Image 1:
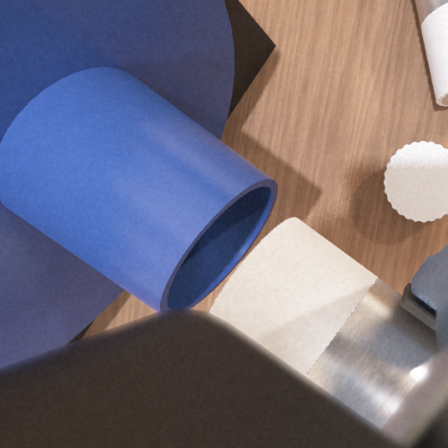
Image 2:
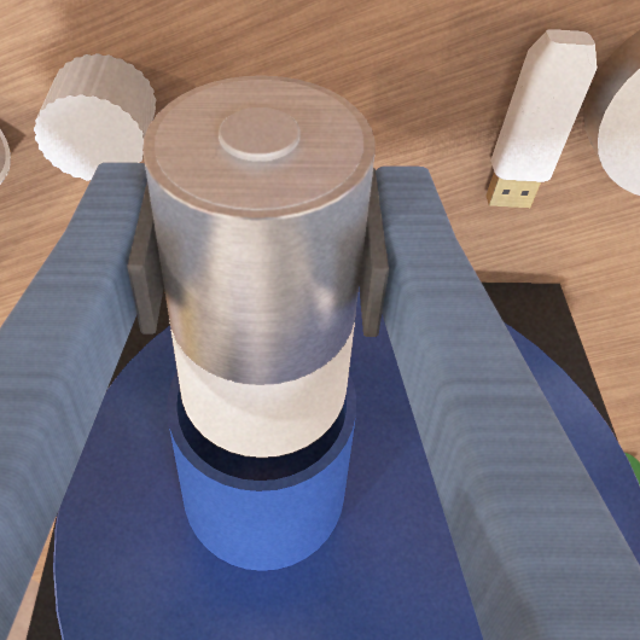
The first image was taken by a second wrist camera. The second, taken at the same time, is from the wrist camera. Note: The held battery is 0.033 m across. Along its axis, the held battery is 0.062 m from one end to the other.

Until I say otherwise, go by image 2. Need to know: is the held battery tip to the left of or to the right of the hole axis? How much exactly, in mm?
right, 0.4 mm

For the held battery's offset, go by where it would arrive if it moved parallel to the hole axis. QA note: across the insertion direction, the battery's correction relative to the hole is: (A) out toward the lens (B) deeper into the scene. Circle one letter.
B

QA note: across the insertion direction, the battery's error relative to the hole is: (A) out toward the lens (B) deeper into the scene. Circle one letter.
A
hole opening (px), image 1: (223, 248)
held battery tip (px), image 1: (252, 273)
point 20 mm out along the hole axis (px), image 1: (295, 299)
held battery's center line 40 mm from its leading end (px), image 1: (392, 374)
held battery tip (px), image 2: (263, 379)
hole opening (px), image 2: (262, 397)
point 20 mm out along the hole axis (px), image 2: (260, 340)
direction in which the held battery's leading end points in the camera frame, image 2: [-0.01, 0.75, 0.66]
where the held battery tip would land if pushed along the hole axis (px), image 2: (264, 403)
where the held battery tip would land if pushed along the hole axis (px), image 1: (220, 250)

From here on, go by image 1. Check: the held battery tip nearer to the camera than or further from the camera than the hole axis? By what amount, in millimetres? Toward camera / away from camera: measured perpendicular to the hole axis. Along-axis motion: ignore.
nearer, 1.1 mm
